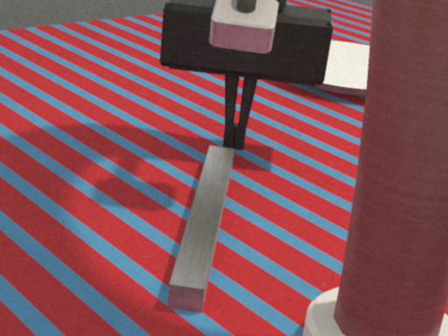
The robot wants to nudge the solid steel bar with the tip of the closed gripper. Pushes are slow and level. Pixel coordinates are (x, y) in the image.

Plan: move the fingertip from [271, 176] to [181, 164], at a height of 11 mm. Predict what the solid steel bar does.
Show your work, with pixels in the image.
In the image, it goes mostly left.
The center of mass is at [206, 214].
The push's line passes above the center of mass.
Pushing left, above the center of mass, turns it counterclockwise.
Answer: It slides, and turns counterclockwise by about 20° (seen from above).
